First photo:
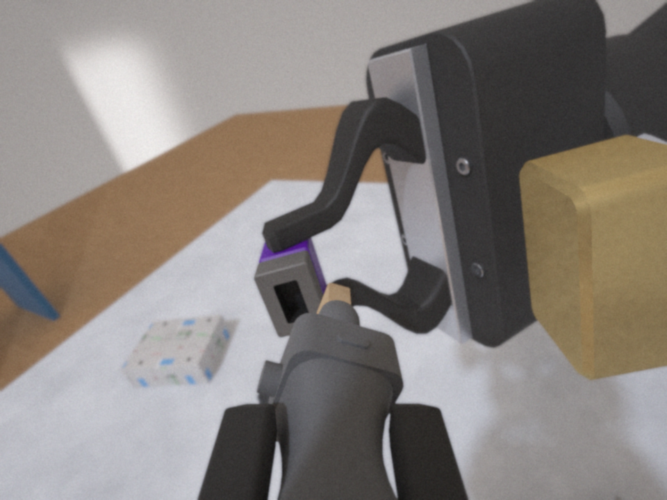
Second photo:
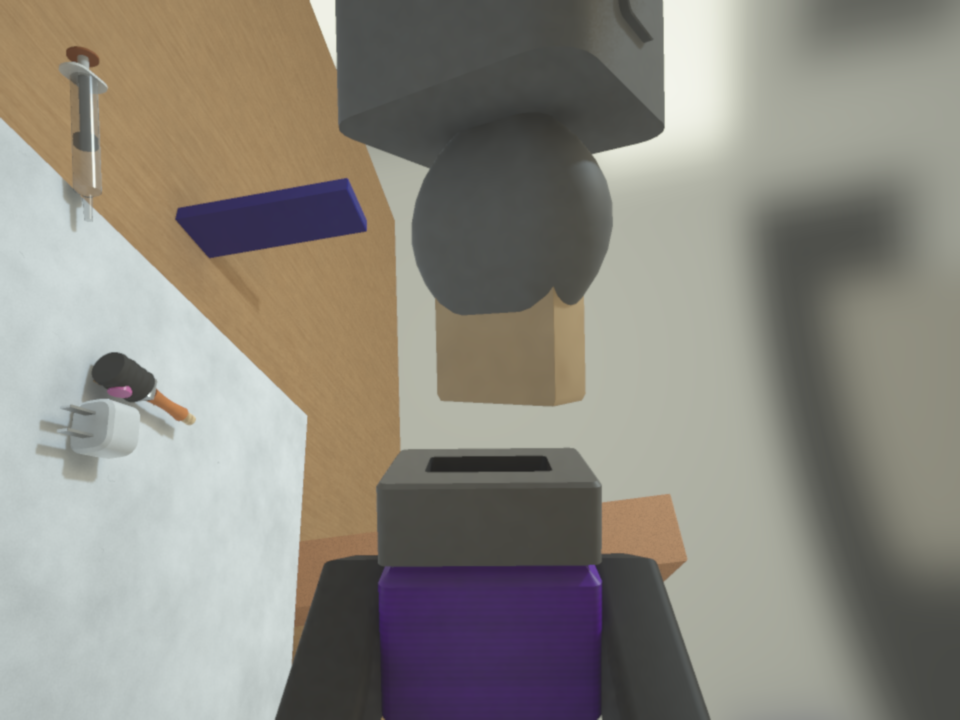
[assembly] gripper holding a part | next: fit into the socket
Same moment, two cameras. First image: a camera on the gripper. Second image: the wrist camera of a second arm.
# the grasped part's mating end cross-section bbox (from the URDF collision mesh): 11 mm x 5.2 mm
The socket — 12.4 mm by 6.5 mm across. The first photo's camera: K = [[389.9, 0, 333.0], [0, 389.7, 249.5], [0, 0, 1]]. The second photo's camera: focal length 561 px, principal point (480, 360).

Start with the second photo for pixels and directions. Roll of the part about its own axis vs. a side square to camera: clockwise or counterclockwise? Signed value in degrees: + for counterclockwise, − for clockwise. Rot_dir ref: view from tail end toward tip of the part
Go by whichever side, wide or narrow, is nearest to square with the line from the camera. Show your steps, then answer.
Across its tip, its midline runs from (458, 398) to (568, 403)
Square to the camera, that would run from (445, 401) to (574, 399)
So it's rolled about 32° clockwise
Answer: -32

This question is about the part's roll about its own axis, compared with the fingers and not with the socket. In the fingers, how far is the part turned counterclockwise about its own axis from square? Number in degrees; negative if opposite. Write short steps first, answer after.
Across its tip, its midline runs from (458, 398) to (568, 403)
Square in the fingers, that would run from (449, 400) to (574, 401)
So it's rolled about 19° clockwise
Answer: -19

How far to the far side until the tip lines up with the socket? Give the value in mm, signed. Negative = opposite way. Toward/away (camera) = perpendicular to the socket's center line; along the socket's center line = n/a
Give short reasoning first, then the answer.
The second photo: tip at (509, 400), socket at (488, 463)
The first photo: tip at (331, 302), socket at (292, 302)
Let g be the gap along the axis, d the offset away from the second photo's camera, and s the offset to the right in the second photo
s ≈ 2.0 mm
In the second photo it looks 5.0 mm out along the axis: 0.97 g + 0.25 d = 5.0
In the first photo it looks 9.4 mm across the axis (right is positive): -0.93 d - 0.38 s = 9.4
Solving: g = 8.0 mm, d = -10.9 mm
Answer: +10.9

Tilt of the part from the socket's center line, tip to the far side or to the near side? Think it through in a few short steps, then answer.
Tip at (509, 400)
30 mm back along its center line: (502, 26)
If it were straight, that would be at (506, 17)
The difference has a component of 8.4 px to the far side
At about 6.77 px/mm, that's 8.4 / 6.77 = 1.2 mm
Its tail end leans asin(1.2 / 30) = 2° that way, so its tip points to the near side
Answer: Near side

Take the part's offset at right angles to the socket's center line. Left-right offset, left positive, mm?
-2.0 mm

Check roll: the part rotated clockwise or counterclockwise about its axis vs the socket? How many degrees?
Clockwise, 35°

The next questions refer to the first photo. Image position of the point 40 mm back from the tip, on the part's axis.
(331, 454)

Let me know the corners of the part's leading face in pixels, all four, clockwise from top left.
(329, 282), (348, 288), (334, 322), (315, 317)

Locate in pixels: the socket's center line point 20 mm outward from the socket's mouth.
(287, 352)

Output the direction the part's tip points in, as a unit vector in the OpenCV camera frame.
[0.00, -0.44, 0.90]

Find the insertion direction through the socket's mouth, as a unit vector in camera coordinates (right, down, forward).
[-0.04, -0.42, 0.91]

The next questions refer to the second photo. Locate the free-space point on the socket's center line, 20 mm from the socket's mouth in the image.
(486, 265)

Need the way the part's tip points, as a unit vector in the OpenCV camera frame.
[0.02, 1.00, 0.02]

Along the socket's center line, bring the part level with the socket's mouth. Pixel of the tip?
(510, 496)

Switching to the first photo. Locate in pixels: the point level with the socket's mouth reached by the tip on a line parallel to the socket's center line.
(330, 286)
